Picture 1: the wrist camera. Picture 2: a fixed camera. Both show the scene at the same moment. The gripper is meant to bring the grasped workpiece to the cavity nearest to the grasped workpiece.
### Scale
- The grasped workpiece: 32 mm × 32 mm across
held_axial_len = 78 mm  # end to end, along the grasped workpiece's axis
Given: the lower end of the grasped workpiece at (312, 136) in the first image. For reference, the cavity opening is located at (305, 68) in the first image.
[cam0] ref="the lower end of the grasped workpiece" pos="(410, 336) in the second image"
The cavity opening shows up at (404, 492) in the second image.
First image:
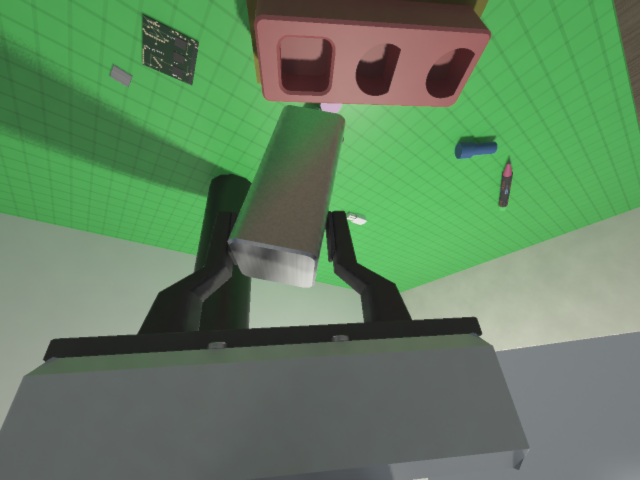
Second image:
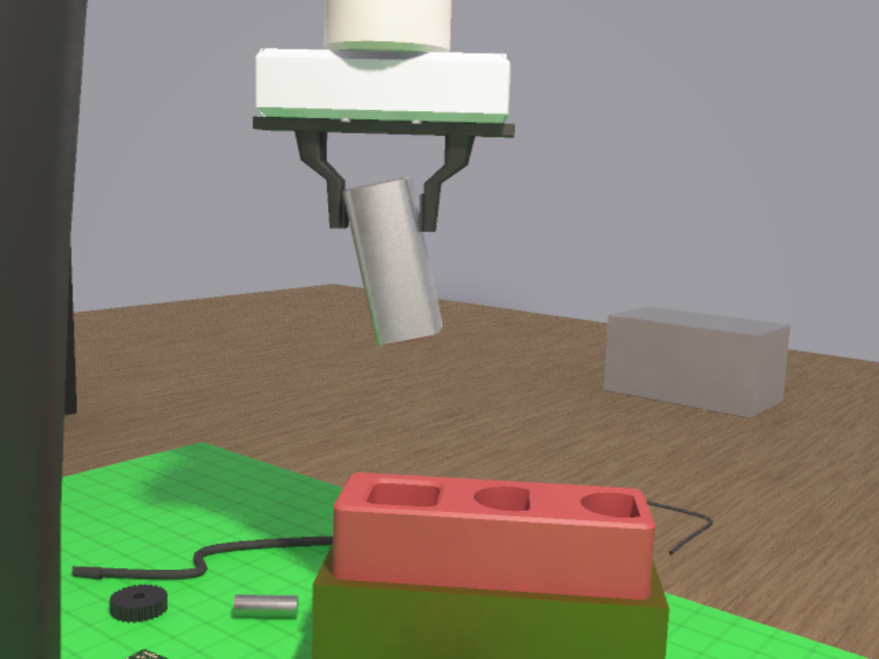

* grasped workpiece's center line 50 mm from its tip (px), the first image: (291, 209)
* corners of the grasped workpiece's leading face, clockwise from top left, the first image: (284, 104), (344, 115), (336, 162), (286, 153)
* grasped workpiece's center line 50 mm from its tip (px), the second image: (389, 239)
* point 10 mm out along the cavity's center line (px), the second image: (404, 473)
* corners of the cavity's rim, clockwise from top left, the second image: (374, 478), (441, 482), (435, 506), (364, 501)
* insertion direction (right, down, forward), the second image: [-0.03, 0.98, 0.18]
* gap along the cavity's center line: 79.9 mm
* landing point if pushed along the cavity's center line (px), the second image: (406, 487)
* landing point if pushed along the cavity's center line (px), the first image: (306, 56)
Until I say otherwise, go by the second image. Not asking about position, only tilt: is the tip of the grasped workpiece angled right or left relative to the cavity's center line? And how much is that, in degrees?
right, 14°
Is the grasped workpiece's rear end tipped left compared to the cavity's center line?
yes
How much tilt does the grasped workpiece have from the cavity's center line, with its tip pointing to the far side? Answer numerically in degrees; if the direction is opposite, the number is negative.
-2
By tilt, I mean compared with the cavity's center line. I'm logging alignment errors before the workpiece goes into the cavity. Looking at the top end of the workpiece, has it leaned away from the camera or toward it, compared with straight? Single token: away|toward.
away
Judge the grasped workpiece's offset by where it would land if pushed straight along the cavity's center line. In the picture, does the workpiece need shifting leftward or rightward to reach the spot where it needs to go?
It needs shifting leftward.
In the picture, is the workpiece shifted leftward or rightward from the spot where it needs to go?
It's shifted rightward.
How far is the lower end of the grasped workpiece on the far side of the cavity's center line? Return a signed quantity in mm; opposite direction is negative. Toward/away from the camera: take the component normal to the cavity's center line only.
7.4
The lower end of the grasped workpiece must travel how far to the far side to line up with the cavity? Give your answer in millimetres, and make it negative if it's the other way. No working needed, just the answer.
-7.4
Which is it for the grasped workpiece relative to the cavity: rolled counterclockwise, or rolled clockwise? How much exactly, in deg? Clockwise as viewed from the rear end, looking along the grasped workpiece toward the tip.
0°
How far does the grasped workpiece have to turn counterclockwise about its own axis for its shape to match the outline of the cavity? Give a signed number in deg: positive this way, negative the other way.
0
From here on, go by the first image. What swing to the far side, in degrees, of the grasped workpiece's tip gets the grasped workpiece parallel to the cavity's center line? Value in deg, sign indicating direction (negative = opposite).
-2
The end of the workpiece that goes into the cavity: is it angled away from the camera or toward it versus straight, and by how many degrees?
Away from the camera, 2°
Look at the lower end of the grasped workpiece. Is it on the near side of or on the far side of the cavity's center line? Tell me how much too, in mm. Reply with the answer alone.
near side, 7.4 mm
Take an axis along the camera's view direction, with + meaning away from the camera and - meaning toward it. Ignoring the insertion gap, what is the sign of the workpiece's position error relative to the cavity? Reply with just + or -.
-
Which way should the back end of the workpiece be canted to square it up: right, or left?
It should be canted right.
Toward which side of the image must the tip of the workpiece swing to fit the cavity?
Left
